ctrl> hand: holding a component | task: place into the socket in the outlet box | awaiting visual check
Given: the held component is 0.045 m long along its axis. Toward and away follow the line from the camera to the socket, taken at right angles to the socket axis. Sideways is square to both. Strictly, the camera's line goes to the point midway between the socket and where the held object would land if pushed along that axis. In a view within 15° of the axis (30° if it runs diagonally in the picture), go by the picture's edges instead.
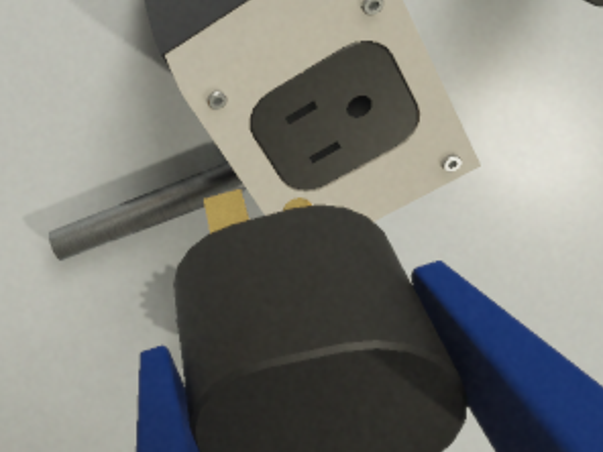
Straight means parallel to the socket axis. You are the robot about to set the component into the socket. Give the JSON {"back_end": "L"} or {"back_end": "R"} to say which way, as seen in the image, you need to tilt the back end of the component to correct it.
{"back_end": "R"}
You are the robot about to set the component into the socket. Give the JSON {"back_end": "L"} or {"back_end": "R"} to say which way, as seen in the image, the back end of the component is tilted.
{"back_end": "L"}
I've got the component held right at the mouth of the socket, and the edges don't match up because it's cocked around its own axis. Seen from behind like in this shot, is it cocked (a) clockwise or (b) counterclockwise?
a
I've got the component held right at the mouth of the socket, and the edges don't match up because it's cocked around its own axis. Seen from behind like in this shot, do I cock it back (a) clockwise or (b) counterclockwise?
b
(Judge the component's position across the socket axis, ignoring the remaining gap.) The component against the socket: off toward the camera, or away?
toward the camera
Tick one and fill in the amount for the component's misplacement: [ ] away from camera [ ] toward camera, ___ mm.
Toward camera, 21.9 mm
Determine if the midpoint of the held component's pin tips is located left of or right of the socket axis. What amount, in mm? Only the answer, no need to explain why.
left, 20.8 mm
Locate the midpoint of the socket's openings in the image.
[334, 120]
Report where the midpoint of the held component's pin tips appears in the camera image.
[262, 217]
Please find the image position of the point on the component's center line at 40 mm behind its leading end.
[315, 395]
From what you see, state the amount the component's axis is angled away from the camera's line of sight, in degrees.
36°
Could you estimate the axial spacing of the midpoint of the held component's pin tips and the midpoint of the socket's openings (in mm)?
44.6 mm
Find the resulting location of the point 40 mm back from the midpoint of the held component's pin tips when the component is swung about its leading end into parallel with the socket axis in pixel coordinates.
[350, 396]
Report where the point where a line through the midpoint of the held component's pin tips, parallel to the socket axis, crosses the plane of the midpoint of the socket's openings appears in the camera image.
[205, 101]
